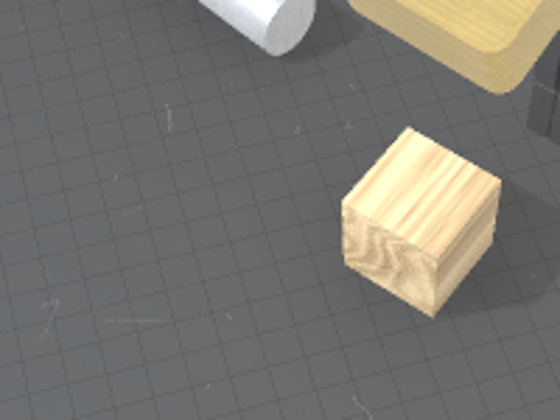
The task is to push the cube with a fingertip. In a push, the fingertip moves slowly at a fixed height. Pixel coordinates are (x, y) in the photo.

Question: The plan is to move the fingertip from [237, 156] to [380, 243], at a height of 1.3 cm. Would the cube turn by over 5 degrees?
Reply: Yes.
